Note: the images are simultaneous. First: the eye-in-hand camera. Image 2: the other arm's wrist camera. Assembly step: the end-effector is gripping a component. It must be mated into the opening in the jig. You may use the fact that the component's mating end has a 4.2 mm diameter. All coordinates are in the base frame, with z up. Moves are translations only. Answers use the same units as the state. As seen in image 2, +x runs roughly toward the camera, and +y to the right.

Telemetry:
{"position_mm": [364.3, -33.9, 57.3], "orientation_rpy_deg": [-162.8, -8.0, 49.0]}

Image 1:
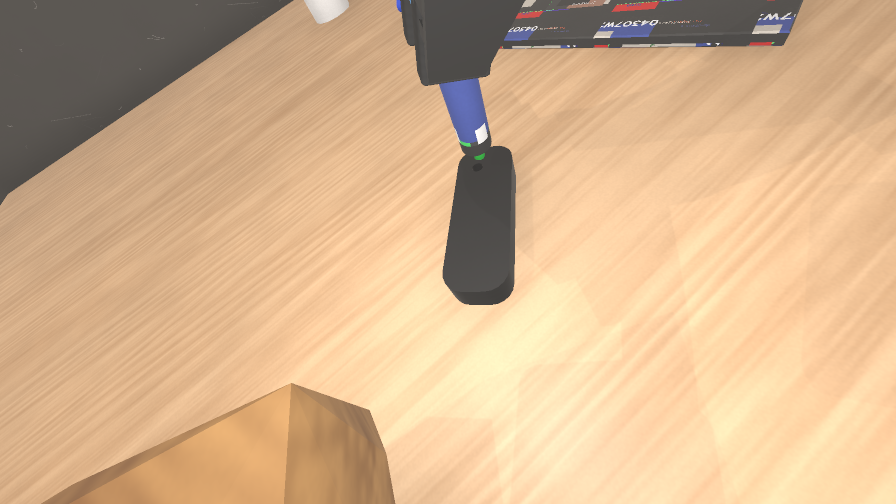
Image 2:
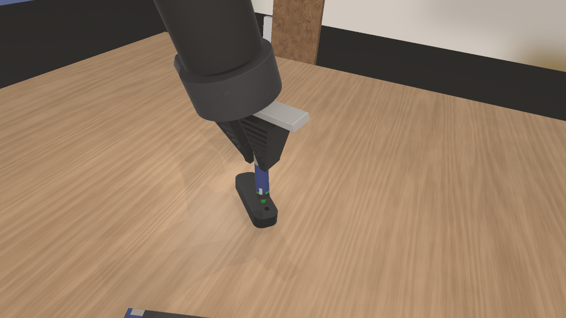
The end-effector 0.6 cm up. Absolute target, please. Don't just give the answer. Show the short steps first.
Now at [364.3, -33.9, 57.3]
Move by [0.0, 0.0, 6.0]
x: 364.3 + 0.0 = 364.3
y: -33.9 + 0.0 = -33.9
z: 57.3 + 6.0 = 63.3
=> [364.3, -33.9, 63.3]
